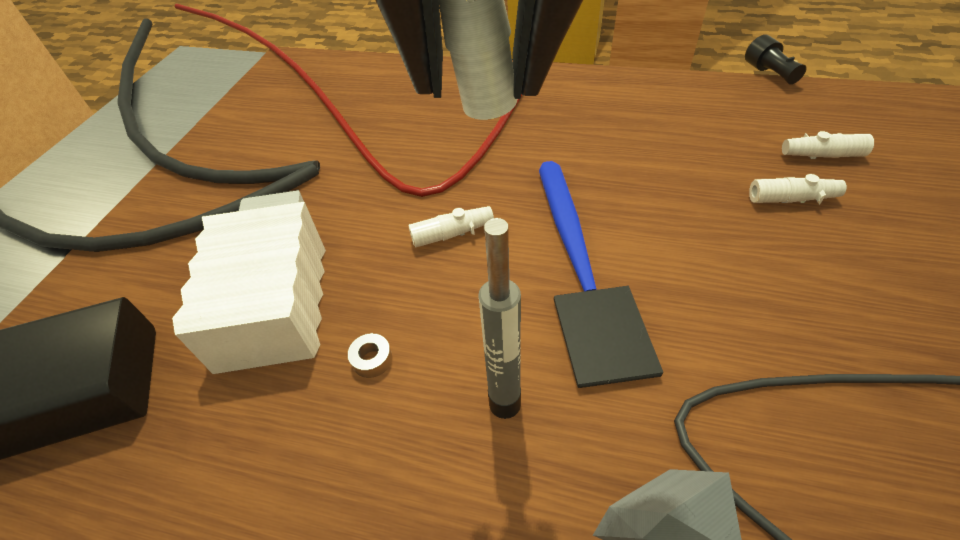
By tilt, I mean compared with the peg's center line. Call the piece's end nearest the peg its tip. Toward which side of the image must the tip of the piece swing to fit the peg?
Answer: Left
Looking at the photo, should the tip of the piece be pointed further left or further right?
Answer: It should be pointed further left.
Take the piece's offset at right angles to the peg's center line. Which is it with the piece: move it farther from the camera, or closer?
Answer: Move it closer to the camera, 8.5 mm.
